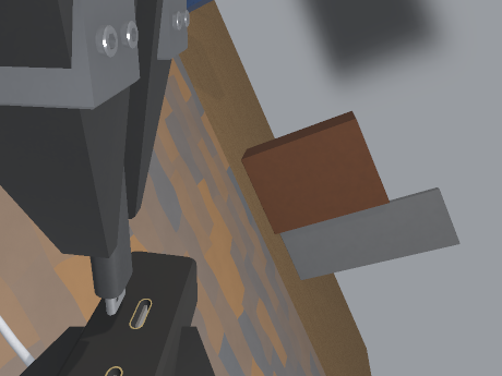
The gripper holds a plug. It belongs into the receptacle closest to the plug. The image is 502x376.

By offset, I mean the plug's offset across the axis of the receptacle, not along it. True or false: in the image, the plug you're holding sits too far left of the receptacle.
True
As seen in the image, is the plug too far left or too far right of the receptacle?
Too far left
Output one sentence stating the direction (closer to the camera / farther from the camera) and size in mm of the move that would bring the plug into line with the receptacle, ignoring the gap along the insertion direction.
Move it 2.8 mm closer to the camera.
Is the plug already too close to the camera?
No
